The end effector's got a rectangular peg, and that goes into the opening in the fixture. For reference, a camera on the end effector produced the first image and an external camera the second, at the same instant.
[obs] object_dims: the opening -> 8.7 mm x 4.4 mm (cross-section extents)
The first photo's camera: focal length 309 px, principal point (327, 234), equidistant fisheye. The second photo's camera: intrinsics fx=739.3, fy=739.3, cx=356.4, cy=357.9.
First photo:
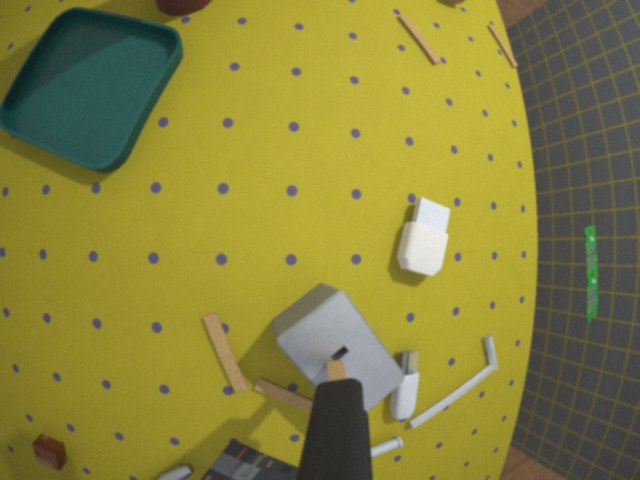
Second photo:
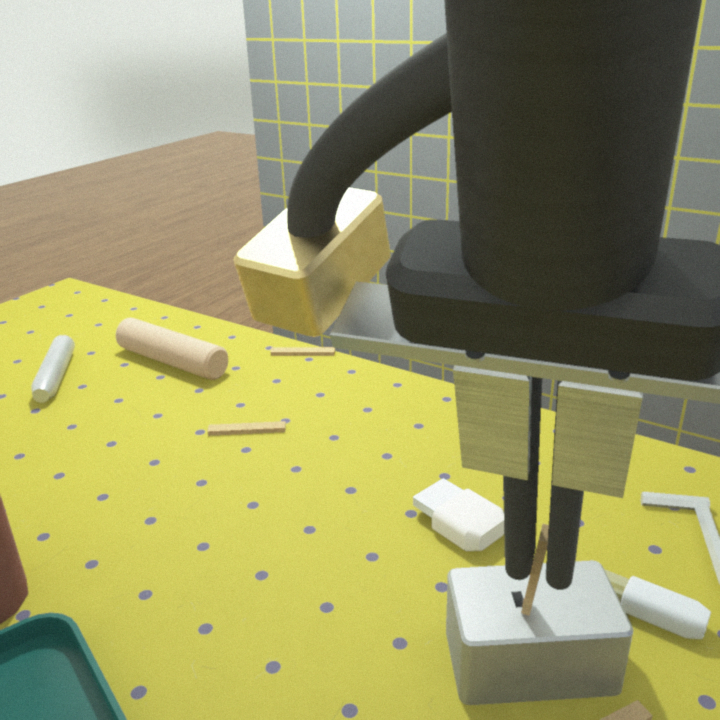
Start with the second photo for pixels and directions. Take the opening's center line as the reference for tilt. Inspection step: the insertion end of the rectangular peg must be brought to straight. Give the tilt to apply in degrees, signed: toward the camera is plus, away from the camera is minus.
14°

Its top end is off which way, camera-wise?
Toward the camera.

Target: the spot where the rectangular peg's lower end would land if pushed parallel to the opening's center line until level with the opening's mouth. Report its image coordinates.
(526, 608)

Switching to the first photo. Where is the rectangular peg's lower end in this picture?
(335, 363)

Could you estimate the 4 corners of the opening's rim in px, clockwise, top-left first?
(330, 356), (344, 345), (349, 351), (335, 362)

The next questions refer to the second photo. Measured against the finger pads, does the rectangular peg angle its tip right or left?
Left

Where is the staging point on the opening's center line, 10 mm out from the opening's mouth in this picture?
(520, 580)

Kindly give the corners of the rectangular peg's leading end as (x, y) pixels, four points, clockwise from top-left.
(524, 596), (533, 599), (529, 616), (520, 613)

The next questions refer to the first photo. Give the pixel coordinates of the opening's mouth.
(339, 353)

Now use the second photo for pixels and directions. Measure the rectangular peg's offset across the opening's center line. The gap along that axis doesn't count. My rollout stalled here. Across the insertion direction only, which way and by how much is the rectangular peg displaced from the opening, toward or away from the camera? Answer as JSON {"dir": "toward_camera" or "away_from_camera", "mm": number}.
{"dir": "toward_camera", "mm": 4.1}

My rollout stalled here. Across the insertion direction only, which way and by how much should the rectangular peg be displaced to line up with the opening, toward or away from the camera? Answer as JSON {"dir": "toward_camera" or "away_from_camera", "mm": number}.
{"dir": "away_from_camera", "mm": 4.1}

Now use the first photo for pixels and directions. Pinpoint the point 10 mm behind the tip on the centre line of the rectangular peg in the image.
(337, 374)

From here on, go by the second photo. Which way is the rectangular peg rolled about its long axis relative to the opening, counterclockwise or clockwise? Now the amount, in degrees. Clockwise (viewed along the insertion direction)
24 degrees clockwise

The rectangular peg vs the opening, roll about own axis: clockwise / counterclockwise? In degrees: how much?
24 degrees clockwise

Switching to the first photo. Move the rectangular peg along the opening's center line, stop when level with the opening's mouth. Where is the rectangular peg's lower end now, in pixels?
(334, 362)

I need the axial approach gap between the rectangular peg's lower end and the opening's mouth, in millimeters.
1.2

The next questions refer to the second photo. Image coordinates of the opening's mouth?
(518, 599)

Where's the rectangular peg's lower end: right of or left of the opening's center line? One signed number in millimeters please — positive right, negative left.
3.5

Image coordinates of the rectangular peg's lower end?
(527, 606)
